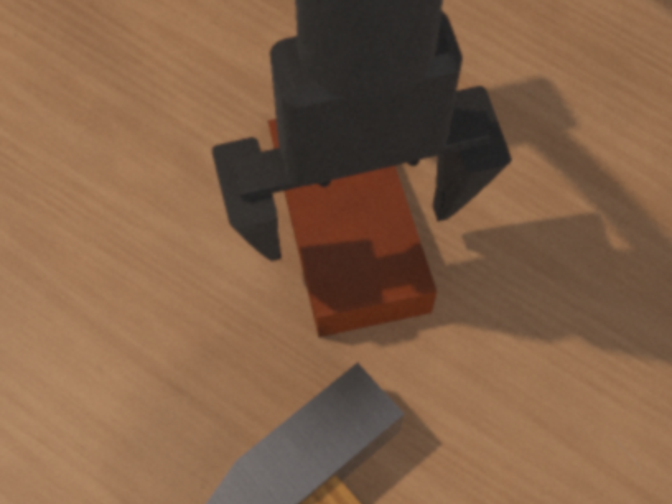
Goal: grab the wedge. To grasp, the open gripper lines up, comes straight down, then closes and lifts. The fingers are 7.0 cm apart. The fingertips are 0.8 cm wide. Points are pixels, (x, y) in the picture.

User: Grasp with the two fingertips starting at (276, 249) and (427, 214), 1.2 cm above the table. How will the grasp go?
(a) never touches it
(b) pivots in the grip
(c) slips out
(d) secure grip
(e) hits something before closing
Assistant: d
